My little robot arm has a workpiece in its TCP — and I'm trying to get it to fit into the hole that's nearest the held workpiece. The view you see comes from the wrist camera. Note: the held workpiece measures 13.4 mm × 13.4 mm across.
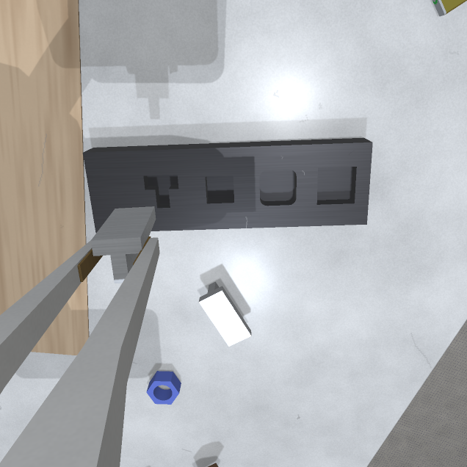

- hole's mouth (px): (162, 191)
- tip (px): (137, 225)
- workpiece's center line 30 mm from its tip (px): (119, 261)
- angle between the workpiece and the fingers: 4°
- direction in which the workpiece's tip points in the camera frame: [-0.07, -0.31, 0.95]
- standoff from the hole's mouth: 44.9 mm
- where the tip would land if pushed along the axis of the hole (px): (161, 191)
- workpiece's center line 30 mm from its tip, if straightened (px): (111, 263)
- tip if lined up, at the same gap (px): (138, 226)

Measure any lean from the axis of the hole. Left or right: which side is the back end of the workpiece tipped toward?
Right

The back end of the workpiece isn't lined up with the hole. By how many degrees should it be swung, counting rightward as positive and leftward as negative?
-4°

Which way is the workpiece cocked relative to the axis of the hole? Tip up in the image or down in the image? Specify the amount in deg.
down, 1°
